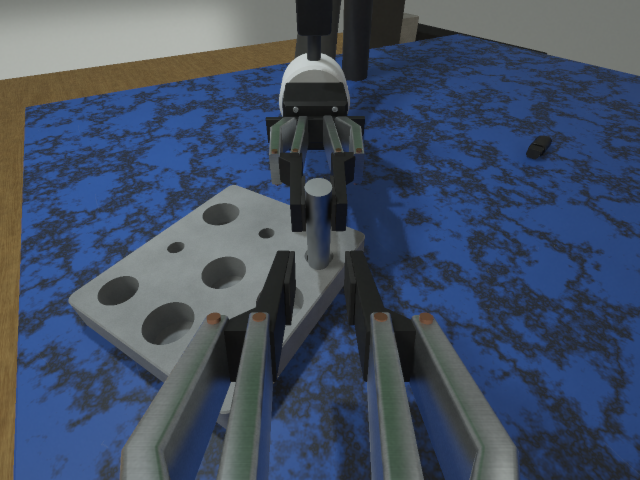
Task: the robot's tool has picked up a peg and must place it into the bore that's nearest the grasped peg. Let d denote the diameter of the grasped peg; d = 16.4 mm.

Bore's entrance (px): (318, 255)
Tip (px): (318, 261)
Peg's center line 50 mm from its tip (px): (318, 214)
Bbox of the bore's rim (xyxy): [306, 247, 331, 264]
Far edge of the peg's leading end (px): (318, 252)
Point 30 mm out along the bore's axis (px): (318, 225)
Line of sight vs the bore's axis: 45.3°
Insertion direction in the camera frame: [0.00, 0.74, 0.67]
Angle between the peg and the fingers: 98.0°
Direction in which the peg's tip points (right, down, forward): [0.00, 0.64, 0.77]
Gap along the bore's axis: 1.3 mm
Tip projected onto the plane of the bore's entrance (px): (318, 262)

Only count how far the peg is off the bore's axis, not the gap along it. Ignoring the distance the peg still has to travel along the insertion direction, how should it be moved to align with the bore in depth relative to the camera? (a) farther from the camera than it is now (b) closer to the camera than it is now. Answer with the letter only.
a

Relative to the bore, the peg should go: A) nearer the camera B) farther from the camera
B

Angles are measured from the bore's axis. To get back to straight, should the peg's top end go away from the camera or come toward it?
Away

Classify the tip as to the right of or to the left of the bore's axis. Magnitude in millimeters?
Left, 0.1 mm

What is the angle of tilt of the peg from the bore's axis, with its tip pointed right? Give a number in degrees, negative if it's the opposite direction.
0.1
